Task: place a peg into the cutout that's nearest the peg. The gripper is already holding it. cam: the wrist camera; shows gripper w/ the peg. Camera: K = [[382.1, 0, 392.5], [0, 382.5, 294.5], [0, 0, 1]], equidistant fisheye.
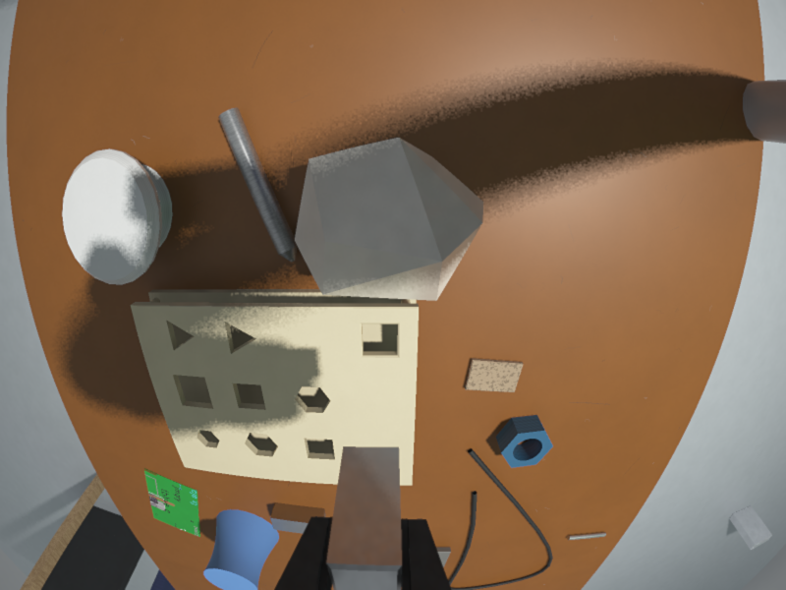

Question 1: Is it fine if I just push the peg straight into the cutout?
Yes. It's lined up and straight, so slide it straight in.
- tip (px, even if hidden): [372, 463]
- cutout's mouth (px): [379, 340]
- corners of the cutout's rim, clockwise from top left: [361, 324], [397, 324], [397, 356], [362, 356]
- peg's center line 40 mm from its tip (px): [366, 575]
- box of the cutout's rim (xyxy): [361, 324, 397, 356]
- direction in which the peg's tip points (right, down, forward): [0.00, -0.35, 0.94]
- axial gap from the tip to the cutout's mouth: 82.7 mm
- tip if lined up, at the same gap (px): [371, 462]
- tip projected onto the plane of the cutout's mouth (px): [379, 341]
